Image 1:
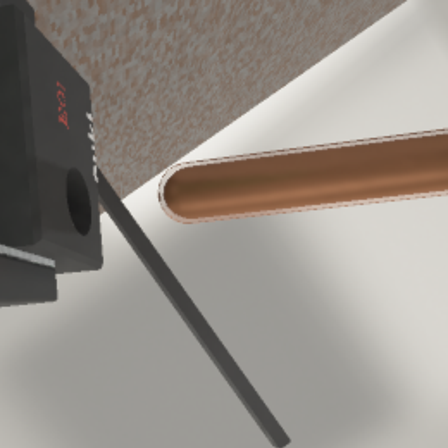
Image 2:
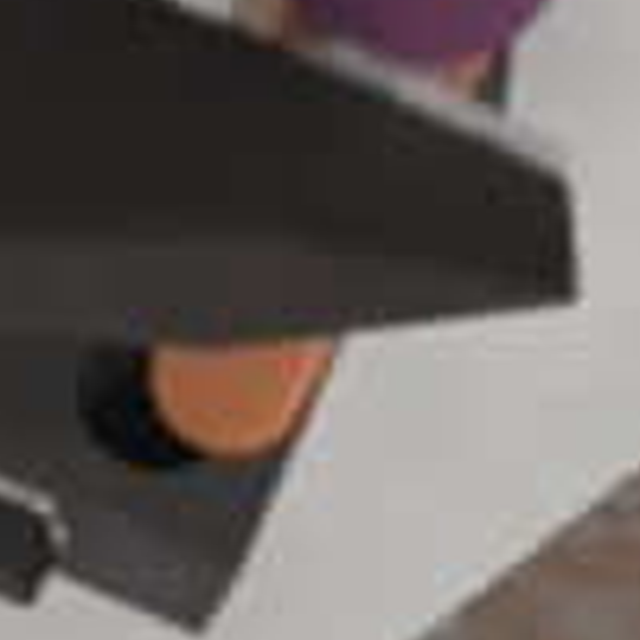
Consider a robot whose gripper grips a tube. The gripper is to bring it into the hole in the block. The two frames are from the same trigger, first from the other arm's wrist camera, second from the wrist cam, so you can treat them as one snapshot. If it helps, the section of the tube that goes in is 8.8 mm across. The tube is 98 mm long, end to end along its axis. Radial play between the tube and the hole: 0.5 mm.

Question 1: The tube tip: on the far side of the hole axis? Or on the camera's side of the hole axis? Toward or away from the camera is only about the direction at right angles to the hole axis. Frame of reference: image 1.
far side
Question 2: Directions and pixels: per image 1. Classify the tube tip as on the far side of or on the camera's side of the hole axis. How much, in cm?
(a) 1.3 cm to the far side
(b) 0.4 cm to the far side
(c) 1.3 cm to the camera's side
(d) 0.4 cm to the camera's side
b
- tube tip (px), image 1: (159, 196)
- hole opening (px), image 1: (79, 201)
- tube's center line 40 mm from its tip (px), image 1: (437, 163)
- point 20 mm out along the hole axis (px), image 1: (212, 185)
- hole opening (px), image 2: (153, 402)
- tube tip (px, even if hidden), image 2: (223, 394)
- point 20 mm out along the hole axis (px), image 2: (166, 343)
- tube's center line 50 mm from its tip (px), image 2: (296, 200)
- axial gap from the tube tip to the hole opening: 1.1 cm
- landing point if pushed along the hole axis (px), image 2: (212, 424)
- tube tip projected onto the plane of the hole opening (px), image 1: (88, 205)
